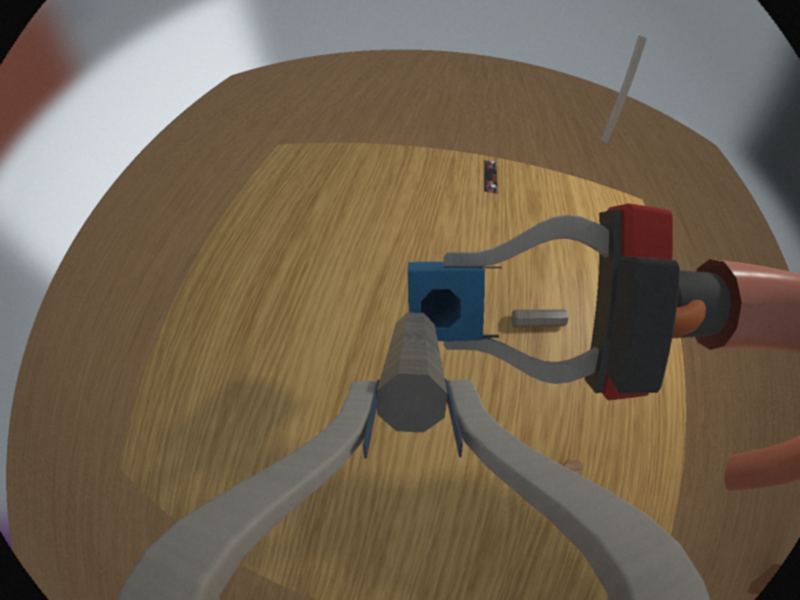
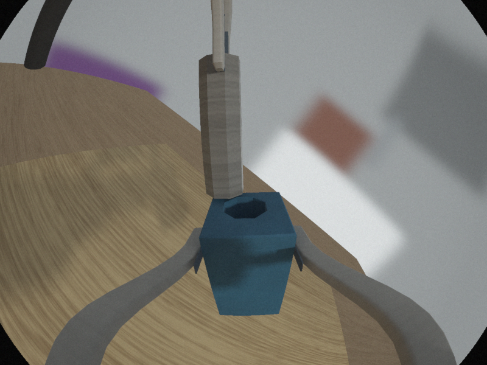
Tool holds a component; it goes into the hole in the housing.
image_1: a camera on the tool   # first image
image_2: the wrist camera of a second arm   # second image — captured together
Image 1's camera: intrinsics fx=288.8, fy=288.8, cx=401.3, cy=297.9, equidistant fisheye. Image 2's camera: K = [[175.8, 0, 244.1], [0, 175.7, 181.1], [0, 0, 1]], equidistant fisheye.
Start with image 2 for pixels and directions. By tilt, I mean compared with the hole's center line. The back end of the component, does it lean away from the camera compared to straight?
Yes
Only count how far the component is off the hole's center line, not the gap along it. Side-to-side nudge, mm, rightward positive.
9.7 mm
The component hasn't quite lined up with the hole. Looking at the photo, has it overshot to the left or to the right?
It has overshot to the left.
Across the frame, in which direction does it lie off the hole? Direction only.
left
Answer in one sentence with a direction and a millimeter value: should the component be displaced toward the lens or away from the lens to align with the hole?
It should be displaced 14.5 mm toward the lens.
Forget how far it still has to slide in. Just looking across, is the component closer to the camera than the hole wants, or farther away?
farther away
